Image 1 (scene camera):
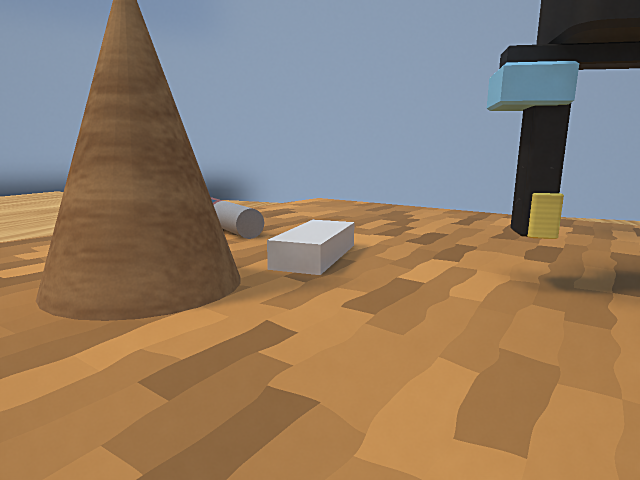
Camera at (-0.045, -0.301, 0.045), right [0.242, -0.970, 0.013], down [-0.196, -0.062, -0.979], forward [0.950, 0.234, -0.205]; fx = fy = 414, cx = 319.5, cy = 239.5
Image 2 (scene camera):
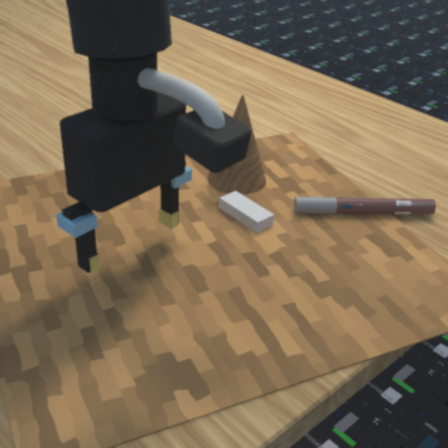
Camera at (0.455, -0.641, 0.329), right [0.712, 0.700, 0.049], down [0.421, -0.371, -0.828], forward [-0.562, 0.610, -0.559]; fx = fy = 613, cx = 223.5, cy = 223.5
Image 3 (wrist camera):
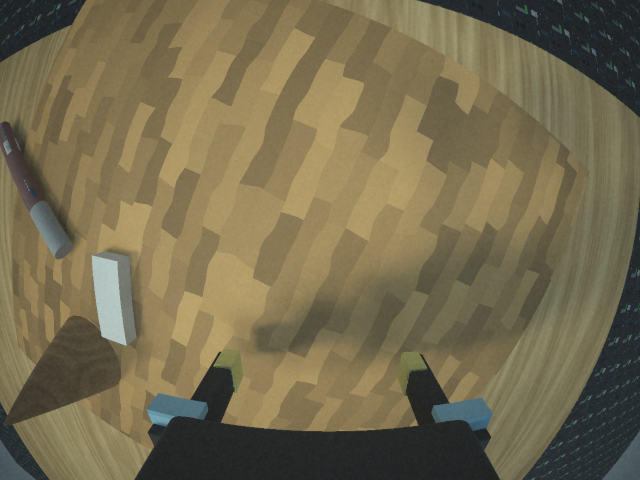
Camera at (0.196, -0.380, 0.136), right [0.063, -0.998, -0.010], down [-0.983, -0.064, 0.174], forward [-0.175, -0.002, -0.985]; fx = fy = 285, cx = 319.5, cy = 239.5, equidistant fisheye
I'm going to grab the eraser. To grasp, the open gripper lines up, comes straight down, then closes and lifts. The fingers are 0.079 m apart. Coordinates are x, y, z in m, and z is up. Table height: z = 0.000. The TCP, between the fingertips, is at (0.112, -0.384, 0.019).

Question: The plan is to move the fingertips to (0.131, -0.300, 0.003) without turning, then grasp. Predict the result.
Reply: A finger hits the eraser on the way in.

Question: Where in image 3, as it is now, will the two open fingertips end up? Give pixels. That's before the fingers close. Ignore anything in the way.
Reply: (120, 298) and (237, 309)

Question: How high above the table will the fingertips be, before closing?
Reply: 0.003 m

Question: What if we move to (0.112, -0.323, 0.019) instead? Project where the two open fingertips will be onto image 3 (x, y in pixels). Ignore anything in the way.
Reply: (141, 344) and (276, 361)

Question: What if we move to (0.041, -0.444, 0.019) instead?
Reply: (346, 456) and (460, 442)

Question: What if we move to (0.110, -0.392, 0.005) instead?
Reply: (262, 354) and (406, 354)

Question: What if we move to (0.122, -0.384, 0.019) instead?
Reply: (240, 348) and (402, 350)
